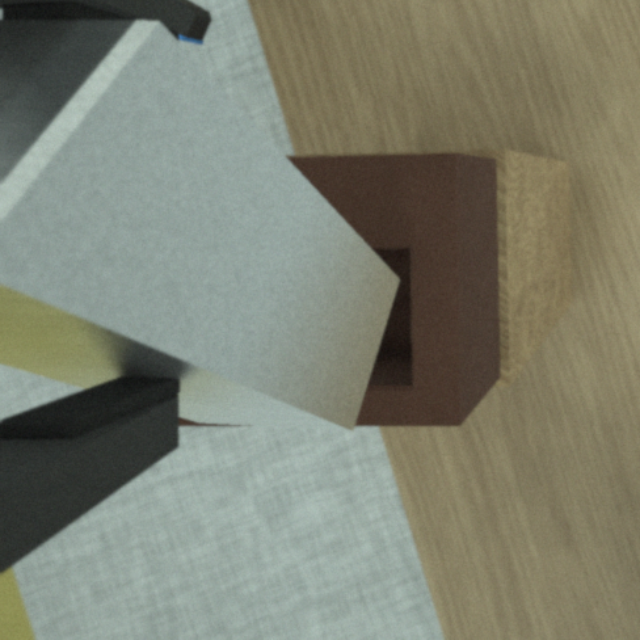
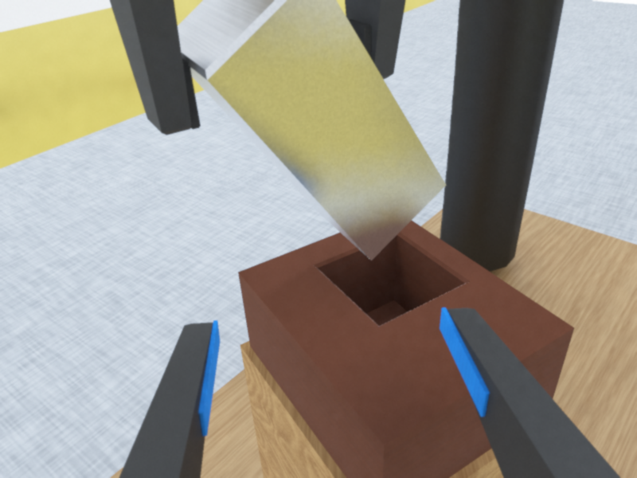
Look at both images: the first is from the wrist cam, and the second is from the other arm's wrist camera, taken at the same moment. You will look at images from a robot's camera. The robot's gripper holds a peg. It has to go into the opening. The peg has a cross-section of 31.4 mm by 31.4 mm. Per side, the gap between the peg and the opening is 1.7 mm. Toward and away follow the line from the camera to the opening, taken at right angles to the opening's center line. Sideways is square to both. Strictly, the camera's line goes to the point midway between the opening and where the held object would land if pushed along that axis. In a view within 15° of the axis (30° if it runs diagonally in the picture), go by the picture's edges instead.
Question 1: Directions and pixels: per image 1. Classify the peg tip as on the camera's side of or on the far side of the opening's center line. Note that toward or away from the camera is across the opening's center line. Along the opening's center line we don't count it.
Camera's side
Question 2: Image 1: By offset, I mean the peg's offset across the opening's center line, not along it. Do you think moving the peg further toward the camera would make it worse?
Yes
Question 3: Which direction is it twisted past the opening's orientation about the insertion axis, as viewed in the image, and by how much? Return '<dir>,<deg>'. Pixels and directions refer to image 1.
clockwise,3
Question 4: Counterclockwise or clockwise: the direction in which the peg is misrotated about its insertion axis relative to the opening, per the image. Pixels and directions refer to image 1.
clockwise
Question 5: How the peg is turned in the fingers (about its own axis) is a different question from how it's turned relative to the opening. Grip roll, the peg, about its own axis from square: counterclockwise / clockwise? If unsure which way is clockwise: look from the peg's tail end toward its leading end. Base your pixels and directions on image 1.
Clockwise
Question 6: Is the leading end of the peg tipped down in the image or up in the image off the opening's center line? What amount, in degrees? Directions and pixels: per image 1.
Down, 30°
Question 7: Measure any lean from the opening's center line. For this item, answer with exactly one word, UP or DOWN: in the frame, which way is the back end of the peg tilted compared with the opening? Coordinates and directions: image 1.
UP
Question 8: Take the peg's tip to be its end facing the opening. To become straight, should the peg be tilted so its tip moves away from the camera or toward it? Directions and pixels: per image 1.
It should be tilted so its tip moves toward the camera.
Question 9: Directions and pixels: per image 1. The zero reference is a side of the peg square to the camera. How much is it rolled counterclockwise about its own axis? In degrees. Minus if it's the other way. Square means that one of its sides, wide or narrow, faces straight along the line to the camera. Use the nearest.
23
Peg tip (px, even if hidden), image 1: (309, 348)
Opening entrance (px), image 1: (342, 318)
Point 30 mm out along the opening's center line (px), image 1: (258, 353)
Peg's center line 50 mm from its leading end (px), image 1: (125, 237)
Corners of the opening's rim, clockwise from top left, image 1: (276, 250), (408, 248), (410, 386), (277, 387)
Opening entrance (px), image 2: (389, 273)
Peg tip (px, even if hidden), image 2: (380, 202)
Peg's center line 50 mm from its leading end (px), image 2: (294, 91)
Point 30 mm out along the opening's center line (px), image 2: (392, 194)
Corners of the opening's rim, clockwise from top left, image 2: (317, 265), (397, 232), (465, 280), (379, 323)
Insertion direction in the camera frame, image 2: [0.04, 0.83, 0.56]
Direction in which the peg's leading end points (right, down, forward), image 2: [0.51, 0.52, 0.69]
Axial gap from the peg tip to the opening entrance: 24 mm
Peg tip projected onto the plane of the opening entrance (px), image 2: (378, 262)
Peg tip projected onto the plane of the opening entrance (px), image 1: (368, 320)
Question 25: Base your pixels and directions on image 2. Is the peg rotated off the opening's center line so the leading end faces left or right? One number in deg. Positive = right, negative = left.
26
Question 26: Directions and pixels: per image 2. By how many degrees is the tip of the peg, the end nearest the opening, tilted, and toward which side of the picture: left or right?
26° to the right
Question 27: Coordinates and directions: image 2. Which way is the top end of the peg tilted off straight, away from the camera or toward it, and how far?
Toward the camera, 22 degrees
